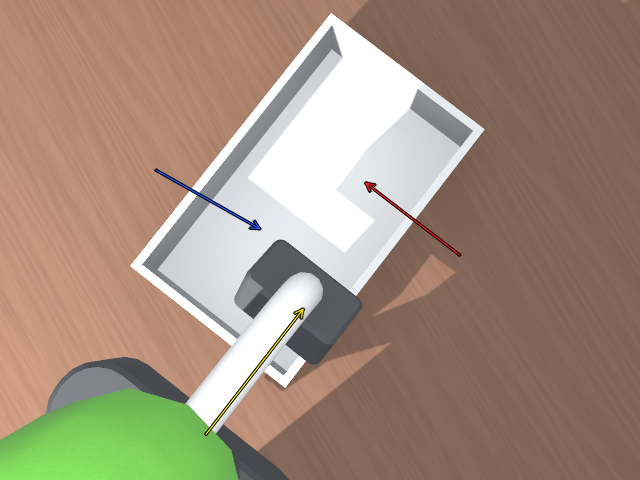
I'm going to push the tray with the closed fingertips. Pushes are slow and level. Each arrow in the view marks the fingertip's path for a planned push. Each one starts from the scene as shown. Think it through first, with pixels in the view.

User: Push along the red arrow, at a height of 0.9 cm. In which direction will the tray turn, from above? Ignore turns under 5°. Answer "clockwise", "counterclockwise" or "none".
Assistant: Center of mass: (309, 204)
Path: (459, 254) to (366, 183)
Looking along the push, its line passes 2.8 cm right of the center of mass.
Pushing on the right turns it counterclockwise.
Answer: counterclockwise

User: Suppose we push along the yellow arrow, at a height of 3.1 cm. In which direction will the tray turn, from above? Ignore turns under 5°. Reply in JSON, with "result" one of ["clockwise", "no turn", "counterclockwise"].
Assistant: Center of mass: (309, 204)
Path: (205, 434) to (302, 309)
Looking along the push, its line passes 3.1 cm right of the center of mass.
Pushing on the right turns it counterclockwise.
Answer: {"result": "counterclockwise"}
